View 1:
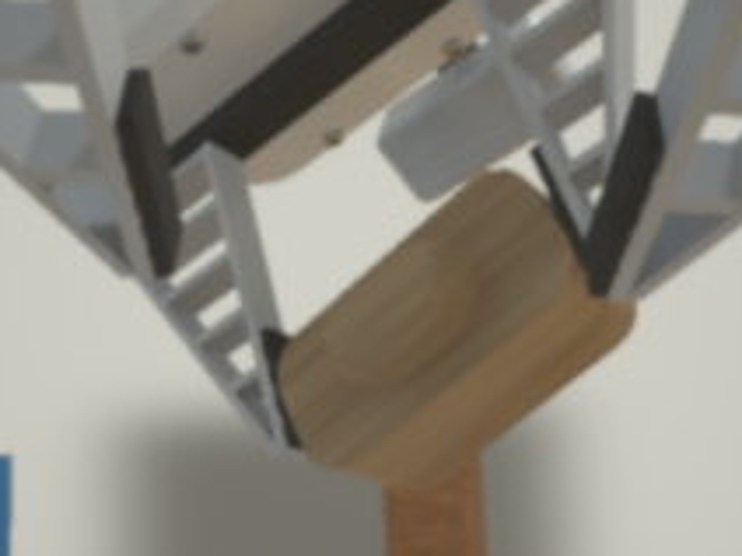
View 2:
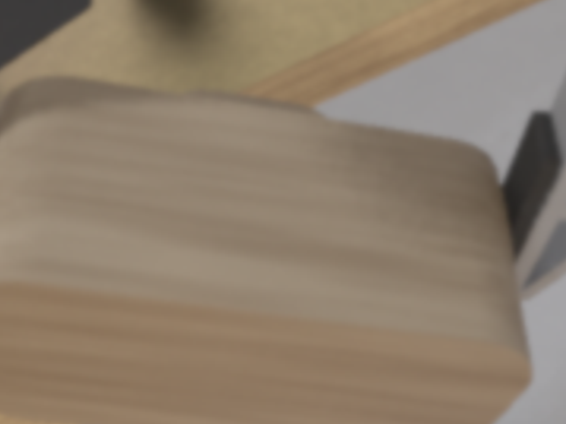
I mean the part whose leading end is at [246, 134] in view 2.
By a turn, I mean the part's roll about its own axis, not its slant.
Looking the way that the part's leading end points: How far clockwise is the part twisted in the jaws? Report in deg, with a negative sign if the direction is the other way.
9

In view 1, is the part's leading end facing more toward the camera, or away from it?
Toward
